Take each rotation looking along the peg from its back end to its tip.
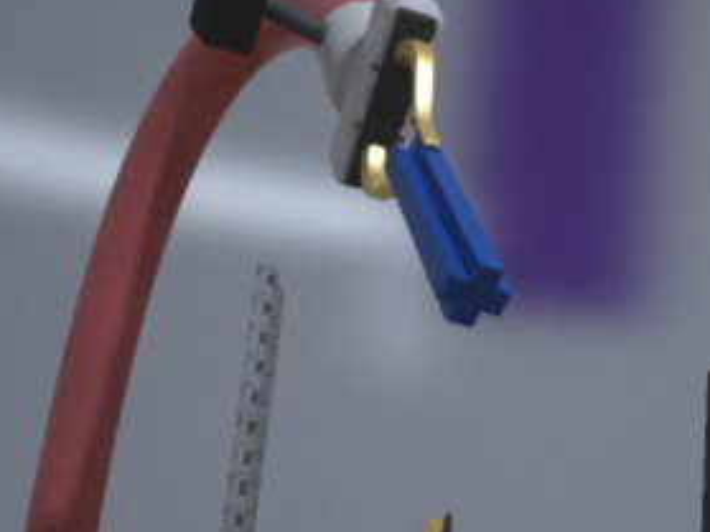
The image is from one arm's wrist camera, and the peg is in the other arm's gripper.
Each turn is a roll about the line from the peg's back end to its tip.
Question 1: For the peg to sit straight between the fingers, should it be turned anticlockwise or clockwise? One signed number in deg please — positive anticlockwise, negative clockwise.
-7

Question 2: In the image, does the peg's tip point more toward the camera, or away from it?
toward

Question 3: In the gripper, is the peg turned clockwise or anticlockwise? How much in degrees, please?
7° anticlockwise
